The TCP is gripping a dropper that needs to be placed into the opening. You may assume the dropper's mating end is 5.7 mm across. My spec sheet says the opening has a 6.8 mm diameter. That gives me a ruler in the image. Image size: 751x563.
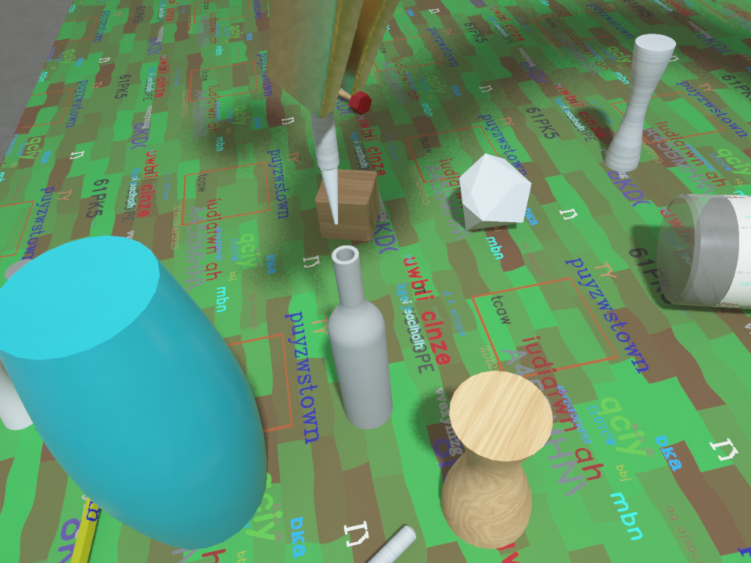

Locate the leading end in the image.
[336, 223]
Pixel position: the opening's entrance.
[345, 254]
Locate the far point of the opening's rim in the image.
[344, 248]
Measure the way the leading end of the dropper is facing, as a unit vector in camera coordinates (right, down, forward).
[0.04, 0.70, 0.71]
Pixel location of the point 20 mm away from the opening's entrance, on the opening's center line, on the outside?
[338, 212]
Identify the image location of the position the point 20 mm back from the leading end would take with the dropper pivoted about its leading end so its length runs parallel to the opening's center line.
[328, 176]
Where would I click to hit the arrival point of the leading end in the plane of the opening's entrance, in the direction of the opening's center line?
[340, 252]
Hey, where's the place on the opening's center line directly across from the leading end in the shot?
[340, 225]
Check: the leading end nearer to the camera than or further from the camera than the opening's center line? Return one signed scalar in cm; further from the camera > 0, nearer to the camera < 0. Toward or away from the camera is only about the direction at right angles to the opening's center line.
0.15
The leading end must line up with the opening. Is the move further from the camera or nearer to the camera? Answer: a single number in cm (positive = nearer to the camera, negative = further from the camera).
0.15
